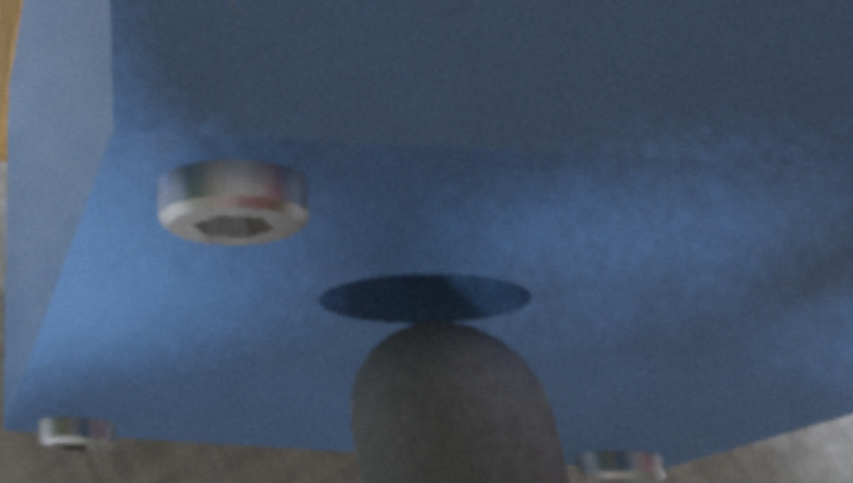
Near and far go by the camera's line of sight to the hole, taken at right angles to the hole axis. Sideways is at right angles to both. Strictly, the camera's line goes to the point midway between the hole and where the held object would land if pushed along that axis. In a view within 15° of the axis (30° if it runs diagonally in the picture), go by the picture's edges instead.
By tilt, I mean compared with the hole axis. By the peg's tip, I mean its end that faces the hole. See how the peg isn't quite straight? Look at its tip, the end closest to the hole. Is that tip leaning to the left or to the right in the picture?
Left

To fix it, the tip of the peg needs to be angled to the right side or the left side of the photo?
It needs to be angled to the right side.

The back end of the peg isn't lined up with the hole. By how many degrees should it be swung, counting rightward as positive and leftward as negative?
-4°
